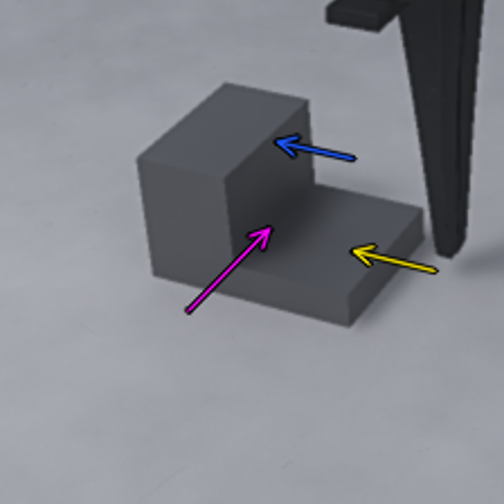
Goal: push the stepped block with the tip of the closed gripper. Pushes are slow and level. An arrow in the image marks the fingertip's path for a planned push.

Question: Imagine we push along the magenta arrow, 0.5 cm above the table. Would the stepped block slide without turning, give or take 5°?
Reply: Yes.
